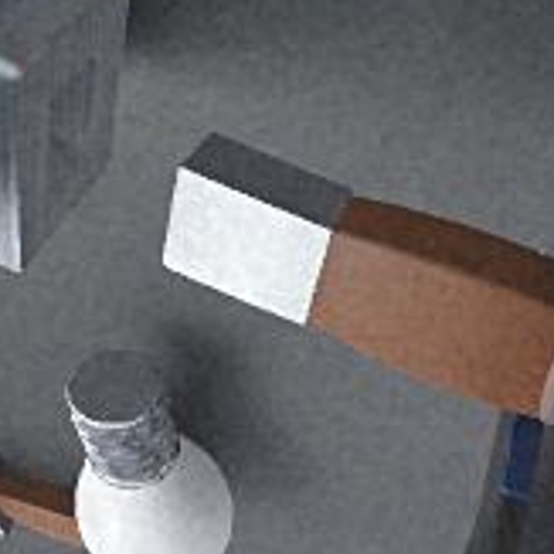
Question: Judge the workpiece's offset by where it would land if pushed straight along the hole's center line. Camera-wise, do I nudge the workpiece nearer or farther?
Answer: nearer
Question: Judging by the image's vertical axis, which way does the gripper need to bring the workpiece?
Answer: Up
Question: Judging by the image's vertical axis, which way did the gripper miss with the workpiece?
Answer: Down
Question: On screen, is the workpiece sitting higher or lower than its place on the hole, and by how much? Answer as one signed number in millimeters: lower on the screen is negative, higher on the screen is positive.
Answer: -1 mm
